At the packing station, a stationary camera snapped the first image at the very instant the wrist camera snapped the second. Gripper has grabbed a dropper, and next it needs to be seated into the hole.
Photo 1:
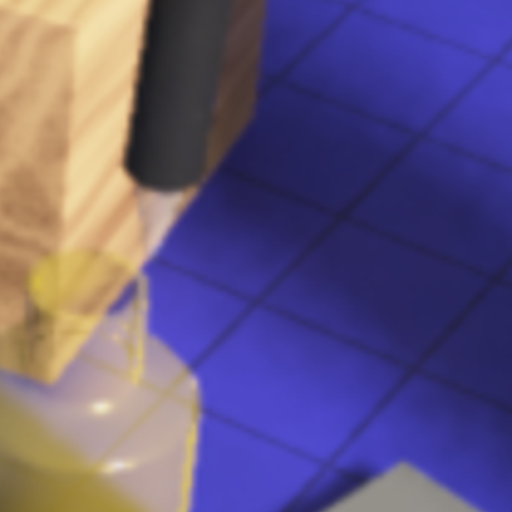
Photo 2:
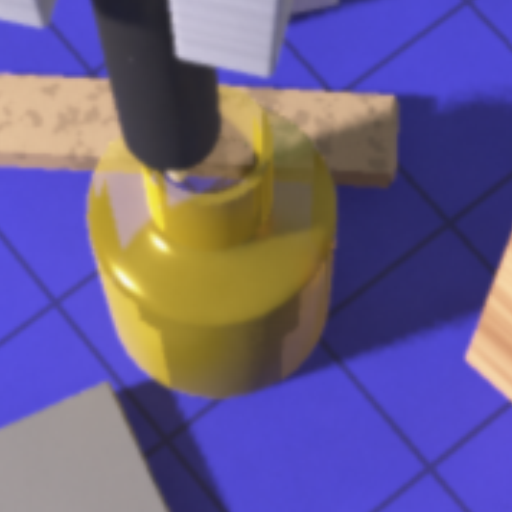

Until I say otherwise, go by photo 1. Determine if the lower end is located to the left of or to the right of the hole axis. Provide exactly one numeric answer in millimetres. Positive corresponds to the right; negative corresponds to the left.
9.5
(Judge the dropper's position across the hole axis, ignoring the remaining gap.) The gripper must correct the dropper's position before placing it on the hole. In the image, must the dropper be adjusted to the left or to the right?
To the left
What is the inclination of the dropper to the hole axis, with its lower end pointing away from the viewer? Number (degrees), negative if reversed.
-1
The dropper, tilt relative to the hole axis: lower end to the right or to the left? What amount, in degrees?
Left, 3 deg
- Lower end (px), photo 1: [148, 254]
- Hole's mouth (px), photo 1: [87, 285]
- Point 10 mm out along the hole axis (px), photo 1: [91, 237]
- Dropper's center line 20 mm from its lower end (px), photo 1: [164, 155]
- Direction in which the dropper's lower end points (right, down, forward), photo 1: [-0.06, 0.78, 0.62]
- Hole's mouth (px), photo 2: [206, 142]
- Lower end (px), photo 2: [179, 176]
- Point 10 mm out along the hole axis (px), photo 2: [203, 110]
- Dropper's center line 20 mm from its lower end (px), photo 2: [169, 117]
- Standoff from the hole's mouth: 7.2 mm
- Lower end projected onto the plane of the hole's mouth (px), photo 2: [181, 197]
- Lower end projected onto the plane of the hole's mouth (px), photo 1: [145, 289]
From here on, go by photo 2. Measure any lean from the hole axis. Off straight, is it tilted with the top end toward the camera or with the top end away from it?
Top toward
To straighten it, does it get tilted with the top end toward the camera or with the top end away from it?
Top away
